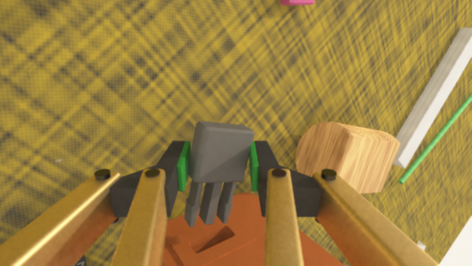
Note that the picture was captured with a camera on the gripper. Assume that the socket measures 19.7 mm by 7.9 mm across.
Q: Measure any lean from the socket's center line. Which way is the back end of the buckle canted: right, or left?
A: It's canted right.
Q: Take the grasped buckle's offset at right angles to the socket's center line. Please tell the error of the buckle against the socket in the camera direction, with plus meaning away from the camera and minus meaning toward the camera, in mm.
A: -1.2 mm
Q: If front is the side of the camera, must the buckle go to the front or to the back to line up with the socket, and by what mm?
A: To the back, 1.2 mm.
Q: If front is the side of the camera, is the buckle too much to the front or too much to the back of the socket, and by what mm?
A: Too much to the front, 1.2 mm.
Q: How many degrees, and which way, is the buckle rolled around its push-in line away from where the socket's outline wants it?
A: 5° clockwise.
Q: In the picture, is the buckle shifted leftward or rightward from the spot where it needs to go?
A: It's shifted leftward.
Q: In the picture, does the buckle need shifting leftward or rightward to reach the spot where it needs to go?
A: It needs shifting rightward.
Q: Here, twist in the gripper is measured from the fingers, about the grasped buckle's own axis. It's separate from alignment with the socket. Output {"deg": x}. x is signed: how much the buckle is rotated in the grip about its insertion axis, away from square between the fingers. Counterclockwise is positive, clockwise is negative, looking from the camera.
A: {"deg": 29}
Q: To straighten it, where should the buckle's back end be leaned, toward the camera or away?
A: It should be leaned toward the camera.
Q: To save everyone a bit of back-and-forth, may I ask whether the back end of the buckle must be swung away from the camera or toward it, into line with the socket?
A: Toward
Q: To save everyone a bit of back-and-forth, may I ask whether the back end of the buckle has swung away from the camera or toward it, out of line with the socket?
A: Away
